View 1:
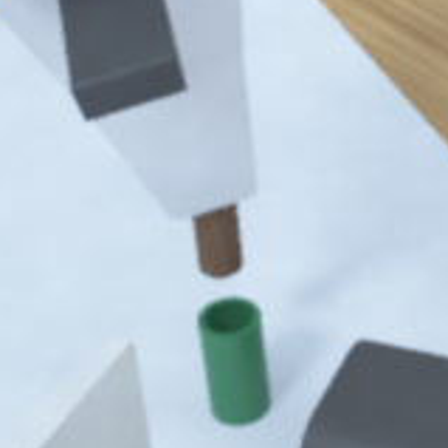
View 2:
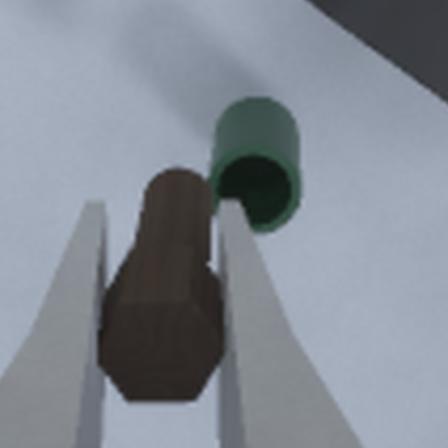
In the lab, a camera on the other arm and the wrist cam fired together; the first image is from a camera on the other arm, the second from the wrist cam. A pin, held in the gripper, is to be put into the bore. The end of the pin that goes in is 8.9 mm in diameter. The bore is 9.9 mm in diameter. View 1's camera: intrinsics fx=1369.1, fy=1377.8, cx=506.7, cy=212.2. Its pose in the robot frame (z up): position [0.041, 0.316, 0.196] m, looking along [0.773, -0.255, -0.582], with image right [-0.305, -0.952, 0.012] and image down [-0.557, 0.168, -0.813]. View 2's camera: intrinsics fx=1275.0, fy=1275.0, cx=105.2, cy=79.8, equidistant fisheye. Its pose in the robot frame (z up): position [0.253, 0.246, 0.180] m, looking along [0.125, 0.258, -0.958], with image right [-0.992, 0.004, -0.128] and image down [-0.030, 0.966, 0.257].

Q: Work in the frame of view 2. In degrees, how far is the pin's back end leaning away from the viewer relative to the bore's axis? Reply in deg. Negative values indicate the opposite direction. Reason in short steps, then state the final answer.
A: Tip at [178, 199]
30 mm back along its center line: [166, 294]
If it were straight, that would be at [157, 297]
The difference has a component of 4.2 px toward the viewer
At about 8.63 px/mm, that's 4.2 / 8.63 = 0.5 mm
Its back end leans asin(0.5 / 30) = 1° that way, so its tip points away from the viewer
Answer: -1

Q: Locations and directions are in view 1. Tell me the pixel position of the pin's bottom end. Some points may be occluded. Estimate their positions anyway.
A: [221, 266]

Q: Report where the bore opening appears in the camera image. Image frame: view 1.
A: [229, 317]

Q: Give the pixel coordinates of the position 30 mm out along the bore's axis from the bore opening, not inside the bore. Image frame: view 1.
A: [211, 190]

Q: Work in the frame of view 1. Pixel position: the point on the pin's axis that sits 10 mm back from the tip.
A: [216, 226]

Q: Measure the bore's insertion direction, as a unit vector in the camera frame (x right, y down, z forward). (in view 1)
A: [-0.01, 0.81, 0.58]

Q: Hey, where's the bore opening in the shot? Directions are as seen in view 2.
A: [254, 190]

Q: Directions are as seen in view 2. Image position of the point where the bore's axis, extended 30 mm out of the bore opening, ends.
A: [248, 284]

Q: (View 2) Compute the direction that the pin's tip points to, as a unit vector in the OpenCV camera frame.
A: [0.10, -0.24, 0.96]

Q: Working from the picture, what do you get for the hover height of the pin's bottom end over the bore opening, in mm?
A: 5.2

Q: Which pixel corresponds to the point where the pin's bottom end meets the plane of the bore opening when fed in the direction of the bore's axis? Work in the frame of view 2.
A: [181, 185]

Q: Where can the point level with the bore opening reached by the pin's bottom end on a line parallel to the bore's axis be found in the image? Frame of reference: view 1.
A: [224, 287]

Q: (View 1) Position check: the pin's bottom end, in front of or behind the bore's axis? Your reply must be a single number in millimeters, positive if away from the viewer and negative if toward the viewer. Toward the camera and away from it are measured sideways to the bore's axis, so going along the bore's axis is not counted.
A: 9.5

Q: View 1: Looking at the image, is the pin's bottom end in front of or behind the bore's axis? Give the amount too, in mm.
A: 9.5 mm behind
